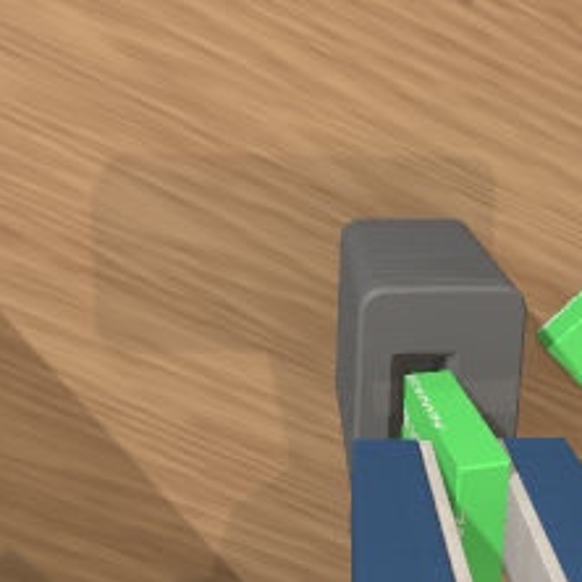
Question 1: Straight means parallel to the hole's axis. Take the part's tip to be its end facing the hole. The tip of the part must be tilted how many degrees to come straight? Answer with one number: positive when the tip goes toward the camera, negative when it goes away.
-2.8°

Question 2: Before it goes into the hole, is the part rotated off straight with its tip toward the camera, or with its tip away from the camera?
It's rotated with its tip toward the camera.

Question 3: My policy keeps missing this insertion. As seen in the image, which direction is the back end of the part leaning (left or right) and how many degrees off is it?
Right, 7.0 degrees

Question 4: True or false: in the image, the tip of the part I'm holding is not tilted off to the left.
False
